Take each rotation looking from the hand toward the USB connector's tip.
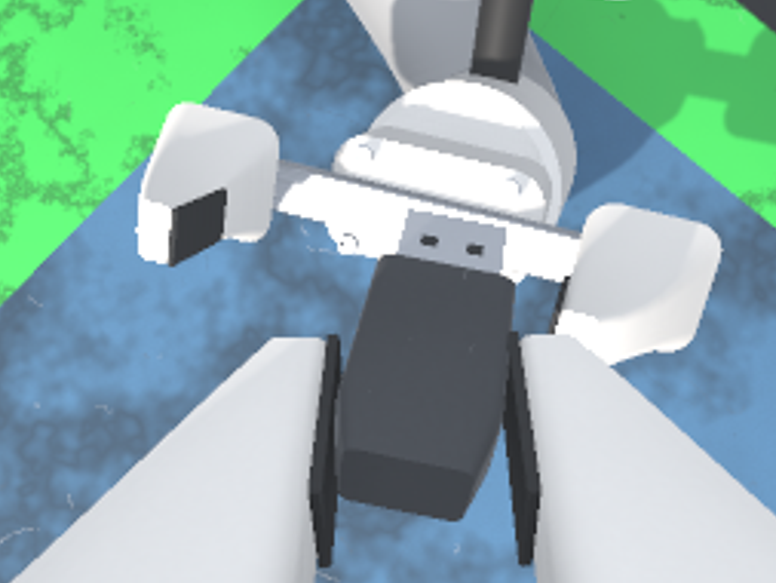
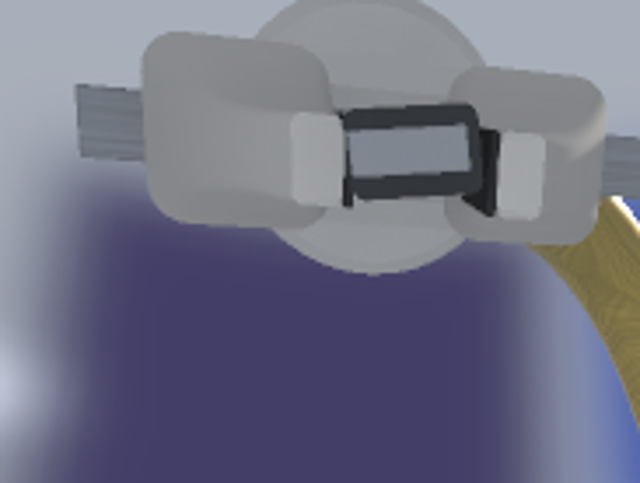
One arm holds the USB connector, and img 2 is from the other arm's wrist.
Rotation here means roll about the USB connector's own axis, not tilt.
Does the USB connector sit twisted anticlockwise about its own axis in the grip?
no
